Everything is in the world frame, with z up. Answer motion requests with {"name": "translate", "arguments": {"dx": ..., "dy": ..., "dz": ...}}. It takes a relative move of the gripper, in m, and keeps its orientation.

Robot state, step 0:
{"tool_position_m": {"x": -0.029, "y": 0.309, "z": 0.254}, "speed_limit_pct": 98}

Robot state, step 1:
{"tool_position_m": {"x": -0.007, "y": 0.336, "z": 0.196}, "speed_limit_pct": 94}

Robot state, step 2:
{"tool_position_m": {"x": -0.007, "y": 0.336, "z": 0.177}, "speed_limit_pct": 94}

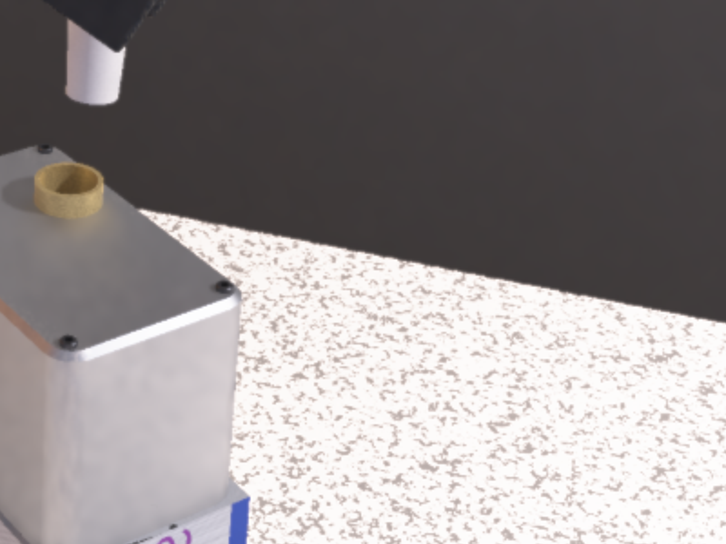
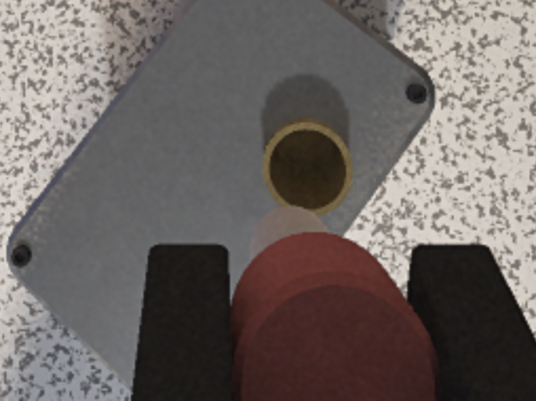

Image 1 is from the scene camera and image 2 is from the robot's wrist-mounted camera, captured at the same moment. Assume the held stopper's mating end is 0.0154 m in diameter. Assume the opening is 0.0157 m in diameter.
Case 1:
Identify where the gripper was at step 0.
{"x": -0.029, "y": 0.309, "z": 0.254}
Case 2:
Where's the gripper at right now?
{"x": -0.007, "y": 0.336, "z": 0.177}
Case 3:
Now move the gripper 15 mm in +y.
{"name": "translate", "arguments": {"dx": 0.000, "dy": 0.015, "dz": 0.000}}
